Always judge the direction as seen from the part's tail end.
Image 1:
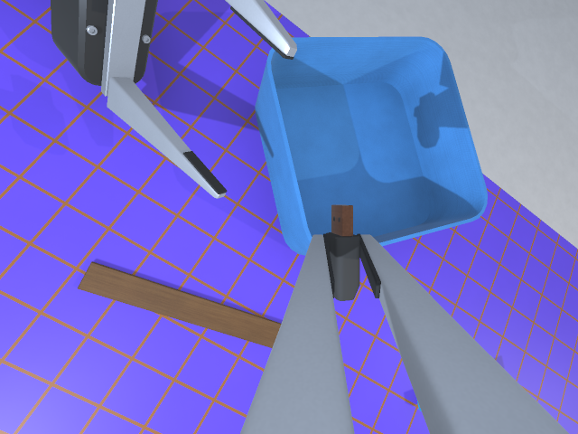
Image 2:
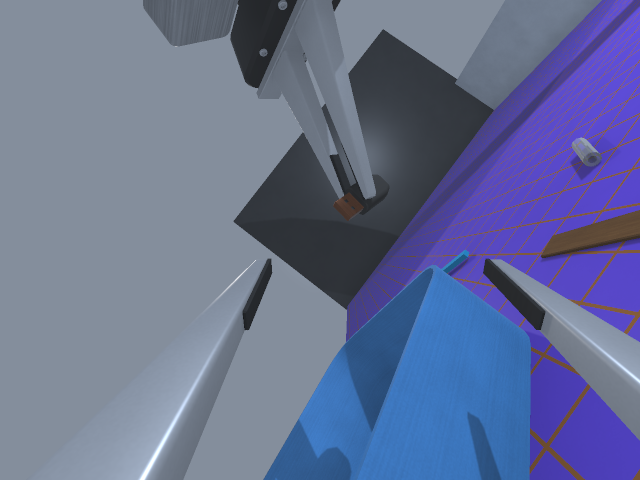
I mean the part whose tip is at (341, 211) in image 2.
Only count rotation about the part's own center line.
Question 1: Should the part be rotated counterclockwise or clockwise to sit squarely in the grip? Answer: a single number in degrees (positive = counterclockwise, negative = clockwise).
16
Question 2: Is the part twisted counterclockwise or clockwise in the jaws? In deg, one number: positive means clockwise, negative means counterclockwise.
16
